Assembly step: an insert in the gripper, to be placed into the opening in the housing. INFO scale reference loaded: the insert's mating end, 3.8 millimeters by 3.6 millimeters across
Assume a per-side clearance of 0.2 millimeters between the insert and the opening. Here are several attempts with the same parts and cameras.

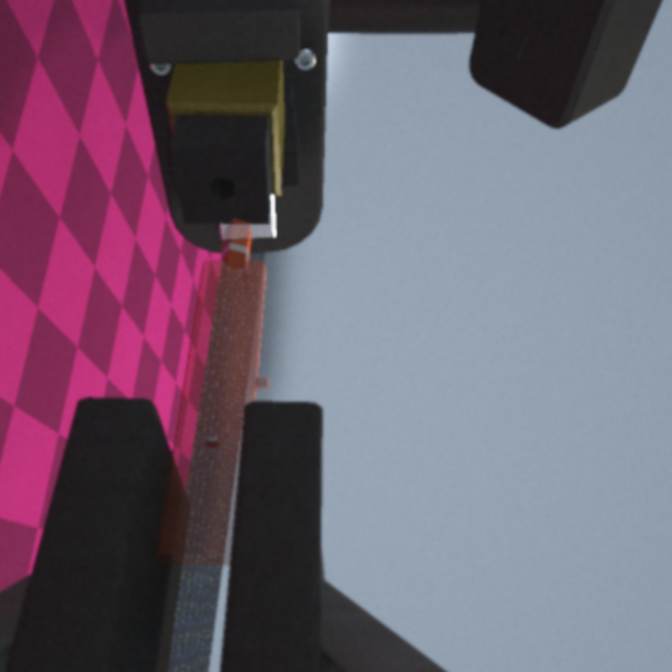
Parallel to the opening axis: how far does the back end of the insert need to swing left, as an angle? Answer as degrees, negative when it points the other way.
-1

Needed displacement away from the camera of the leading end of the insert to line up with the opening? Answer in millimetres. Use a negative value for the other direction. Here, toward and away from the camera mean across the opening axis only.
4
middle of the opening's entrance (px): (222, 188)
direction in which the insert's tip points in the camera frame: [0.02, -0.83, 0.55]

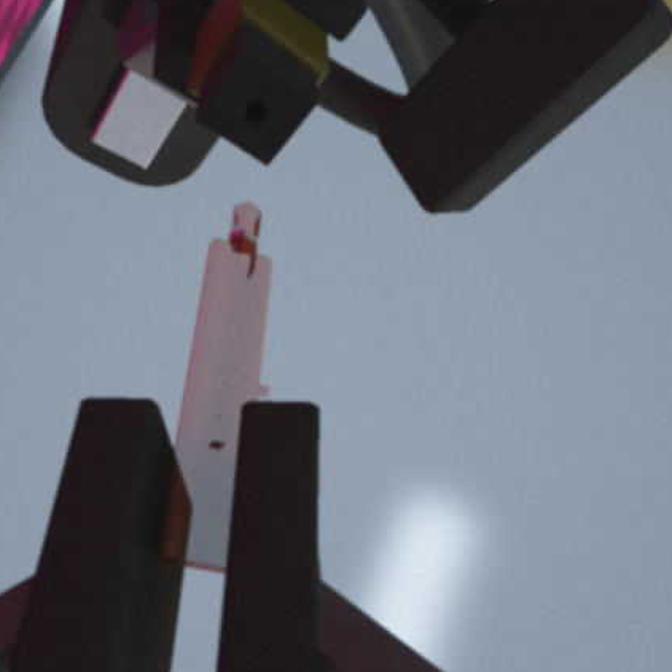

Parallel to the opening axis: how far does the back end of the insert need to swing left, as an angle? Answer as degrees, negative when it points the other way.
-3

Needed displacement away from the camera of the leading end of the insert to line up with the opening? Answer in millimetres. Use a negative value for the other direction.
0
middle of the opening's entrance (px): (255, 112)
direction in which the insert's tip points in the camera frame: [0.06, -0.88, 0.47]

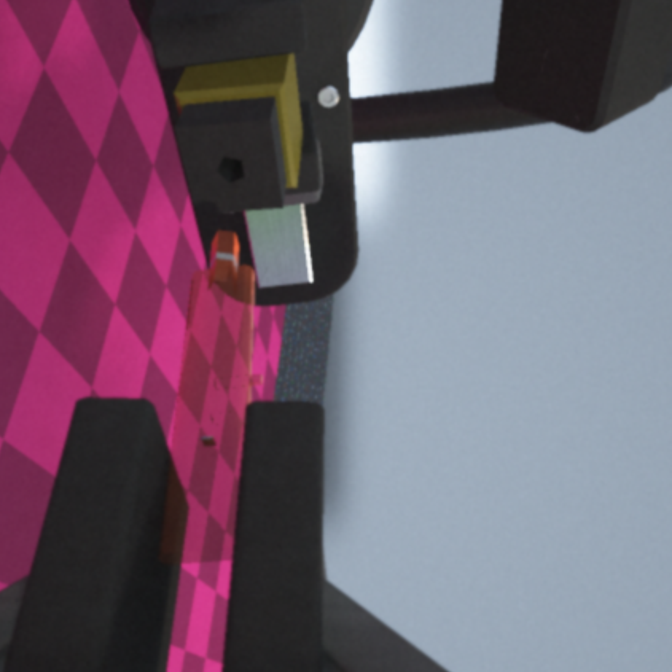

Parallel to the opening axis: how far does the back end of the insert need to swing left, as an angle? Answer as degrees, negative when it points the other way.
6

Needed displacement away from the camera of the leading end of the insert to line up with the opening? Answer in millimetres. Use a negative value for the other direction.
-4
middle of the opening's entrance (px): (231, 169)
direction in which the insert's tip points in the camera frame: [-0.03, -0.80, 0.60]

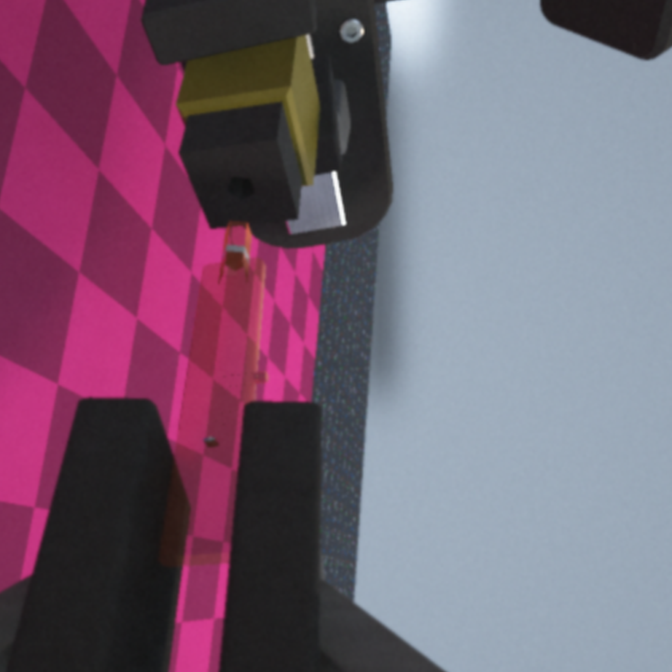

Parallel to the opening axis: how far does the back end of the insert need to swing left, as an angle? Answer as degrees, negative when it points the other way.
2

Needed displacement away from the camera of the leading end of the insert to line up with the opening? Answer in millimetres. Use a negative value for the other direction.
-2
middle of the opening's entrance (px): (241, 188)
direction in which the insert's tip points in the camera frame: [0.02, -0.83, 0.56]

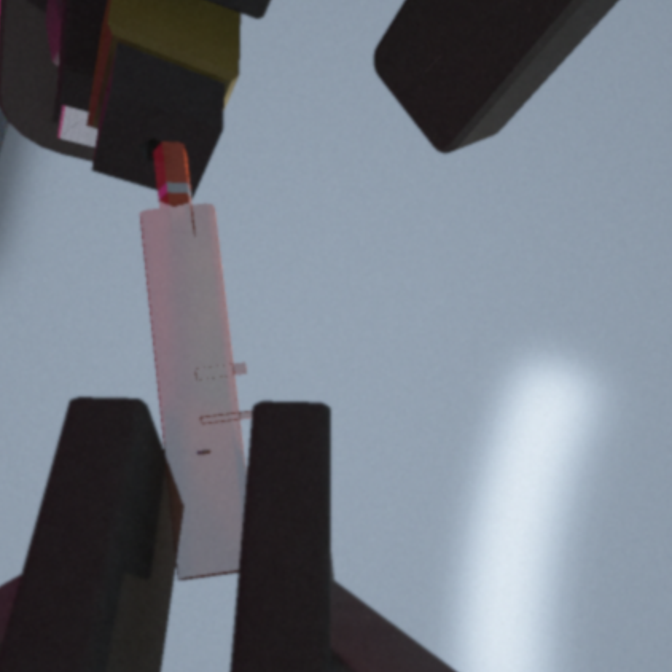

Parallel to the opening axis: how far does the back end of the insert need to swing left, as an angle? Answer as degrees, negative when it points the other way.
10

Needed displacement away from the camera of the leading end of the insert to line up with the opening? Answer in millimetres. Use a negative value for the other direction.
8
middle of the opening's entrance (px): (155, 151)
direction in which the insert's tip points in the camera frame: [-0.13, -0.98, 0.12]

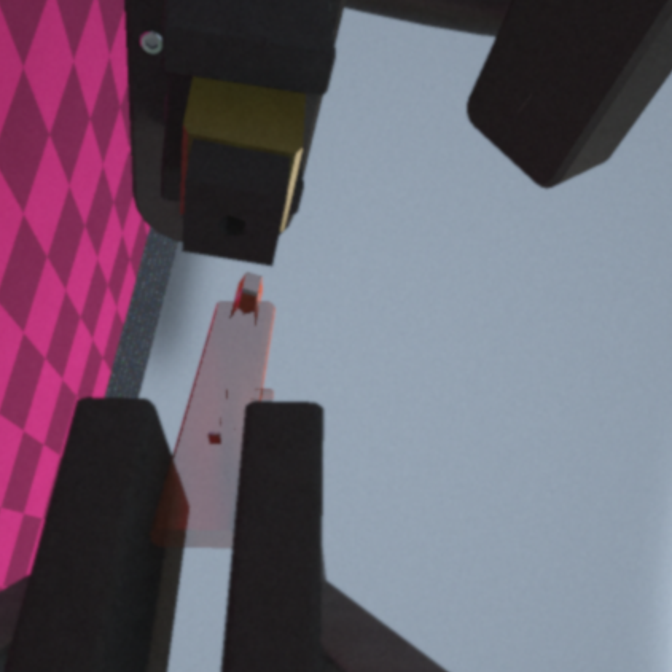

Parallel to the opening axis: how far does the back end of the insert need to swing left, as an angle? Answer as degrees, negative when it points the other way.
-4

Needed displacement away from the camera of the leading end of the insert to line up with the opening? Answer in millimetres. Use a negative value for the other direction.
-7
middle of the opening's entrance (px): (232, 226)
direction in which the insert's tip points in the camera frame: [0.04, -0.66, 0.75]

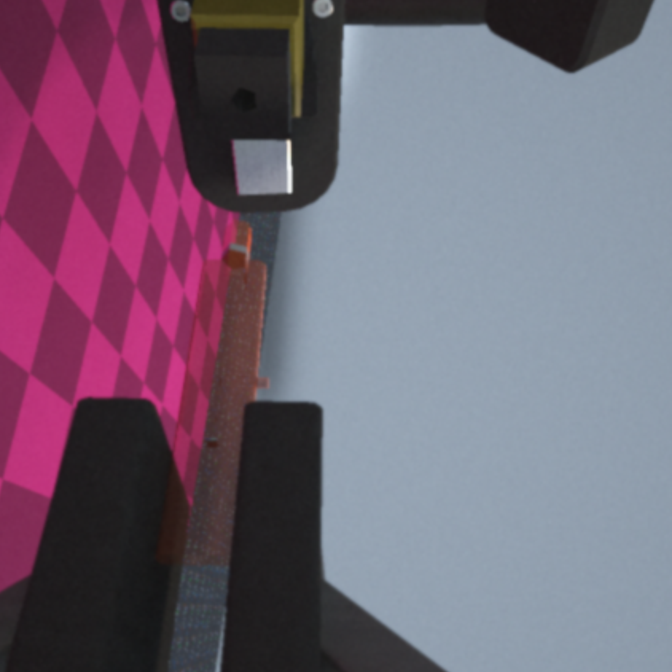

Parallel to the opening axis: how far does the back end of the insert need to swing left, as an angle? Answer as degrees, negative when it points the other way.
0

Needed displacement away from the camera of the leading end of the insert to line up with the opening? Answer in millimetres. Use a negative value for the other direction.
-3
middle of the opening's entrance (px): (244, 100)
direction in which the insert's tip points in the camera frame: [0.02, -0.83, 0.55]

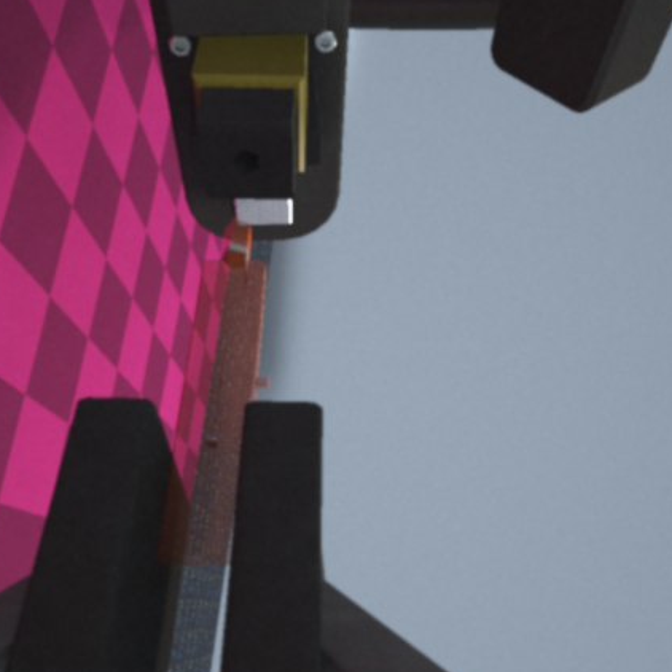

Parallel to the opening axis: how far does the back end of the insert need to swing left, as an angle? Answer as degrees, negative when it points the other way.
0

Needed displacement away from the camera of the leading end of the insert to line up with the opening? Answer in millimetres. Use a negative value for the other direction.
0
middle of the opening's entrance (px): (247, 162)
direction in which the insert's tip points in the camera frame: [0.02, -0.83, 0.55]
